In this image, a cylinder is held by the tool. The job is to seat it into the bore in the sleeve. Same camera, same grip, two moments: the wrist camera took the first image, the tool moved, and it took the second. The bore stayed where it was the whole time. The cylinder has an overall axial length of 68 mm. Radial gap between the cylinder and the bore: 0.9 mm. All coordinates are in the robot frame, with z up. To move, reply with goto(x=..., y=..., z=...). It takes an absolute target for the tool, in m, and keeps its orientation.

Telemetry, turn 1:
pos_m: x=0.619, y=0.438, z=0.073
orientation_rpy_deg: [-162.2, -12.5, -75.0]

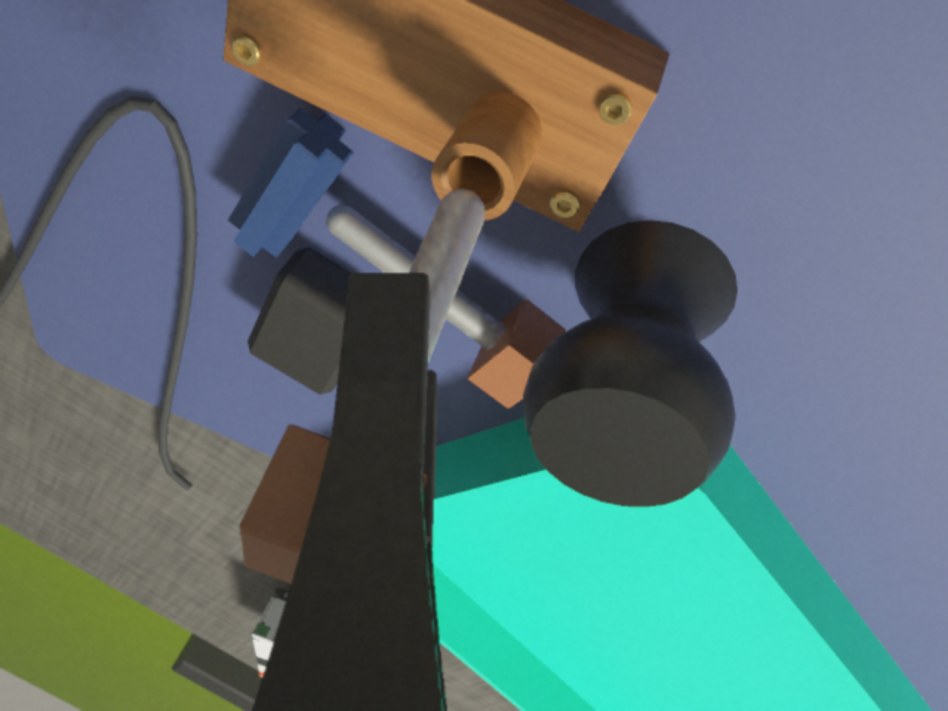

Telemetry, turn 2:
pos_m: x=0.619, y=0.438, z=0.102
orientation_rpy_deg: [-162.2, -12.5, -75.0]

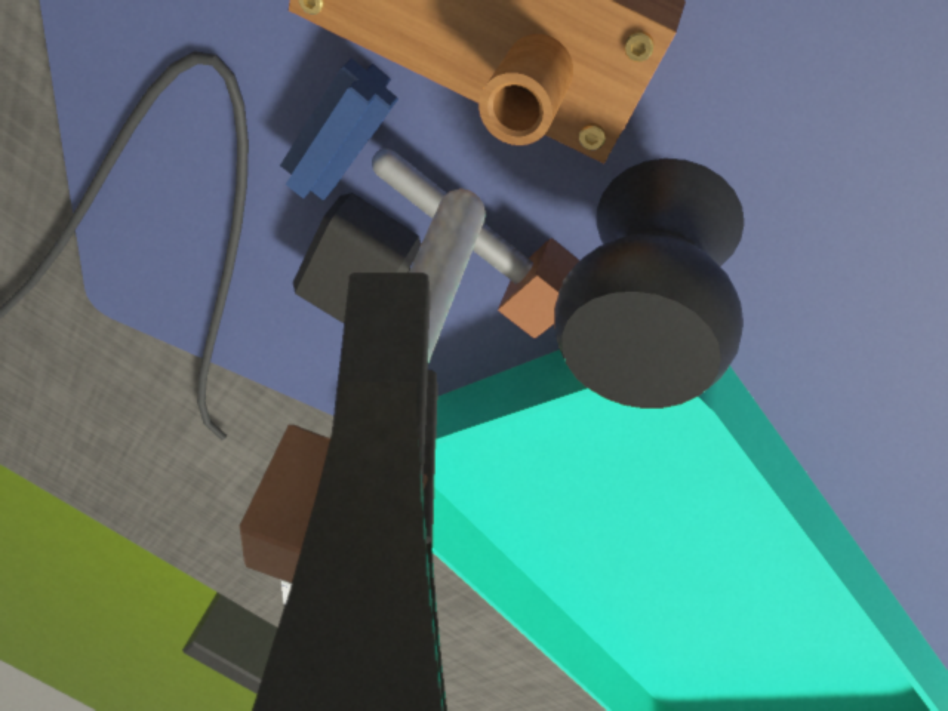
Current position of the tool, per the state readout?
x=0.619, y=0.438, z=0.102

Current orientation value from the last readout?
[-162.2, -12.5, -75.0]

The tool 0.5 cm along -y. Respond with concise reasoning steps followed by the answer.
Now at x=0.619, y=0.438, z=0.102
Move by x=0.000, y=-0.005, z=0.000
x: 0.619 + 0.000 = 0.619
y: 0.438 - 0.005 = 0.433
z: 0.102 + 0.000 = 0.102
Final answer: goto(x=0.619, y=0.433, z=0.102)
